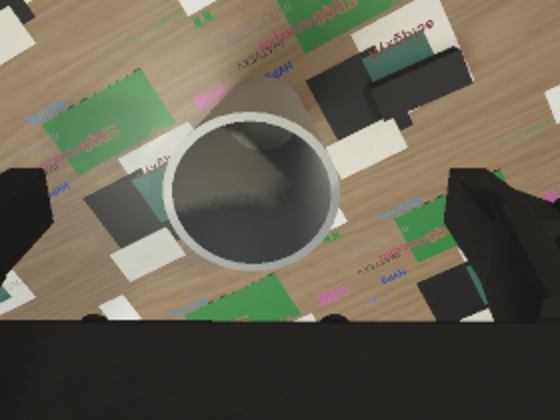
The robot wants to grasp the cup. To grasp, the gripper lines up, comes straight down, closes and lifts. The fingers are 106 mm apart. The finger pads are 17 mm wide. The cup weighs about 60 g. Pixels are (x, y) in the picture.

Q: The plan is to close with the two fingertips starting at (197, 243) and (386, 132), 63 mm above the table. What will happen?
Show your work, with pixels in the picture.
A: Way in: clear.
The fingers overlap it by 35 mm from their tips.
Width at the pads: 64 mm
Once gripped, the pads press on it about 20° from head-on.
Weight: about 60 g
Center of mass: (258, 146), 22 mm horizontally from the middle of where it's gripped
The pads can hold that.
Answer: It's held firmly, and lifts cleanly.
